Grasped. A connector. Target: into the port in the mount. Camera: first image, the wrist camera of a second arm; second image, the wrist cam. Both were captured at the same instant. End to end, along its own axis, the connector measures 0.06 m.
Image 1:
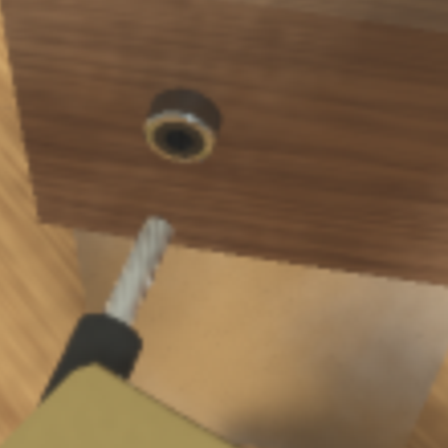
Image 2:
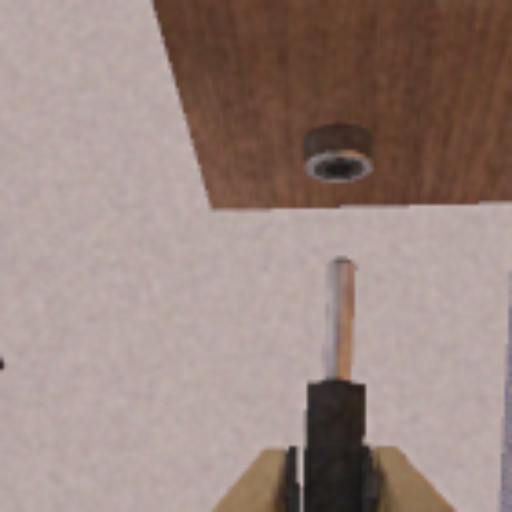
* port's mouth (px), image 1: [178, 139]
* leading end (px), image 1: [160, 225]
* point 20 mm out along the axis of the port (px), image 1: [147, 256]
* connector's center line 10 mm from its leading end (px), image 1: [133, 283]
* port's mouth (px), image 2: [339, 169]
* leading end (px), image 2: [342, 260]
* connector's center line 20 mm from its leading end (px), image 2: [336, 398]
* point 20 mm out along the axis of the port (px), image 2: [342, 295]
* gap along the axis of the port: 14.8 mm
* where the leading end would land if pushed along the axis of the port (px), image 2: [339, 167]
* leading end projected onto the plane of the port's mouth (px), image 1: [182, 140]
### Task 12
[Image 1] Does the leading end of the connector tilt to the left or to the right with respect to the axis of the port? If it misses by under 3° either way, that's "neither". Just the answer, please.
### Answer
right
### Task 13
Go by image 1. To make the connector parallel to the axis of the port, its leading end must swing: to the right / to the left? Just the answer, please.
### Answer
left
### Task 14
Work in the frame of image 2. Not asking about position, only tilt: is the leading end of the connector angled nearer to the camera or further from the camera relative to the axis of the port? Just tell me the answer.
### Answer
nearer
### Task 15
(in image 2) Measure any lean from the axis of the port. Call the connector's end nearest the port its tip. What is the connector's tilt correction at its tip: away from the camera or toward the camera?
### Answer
The tip needs 7.4° away from the camera.
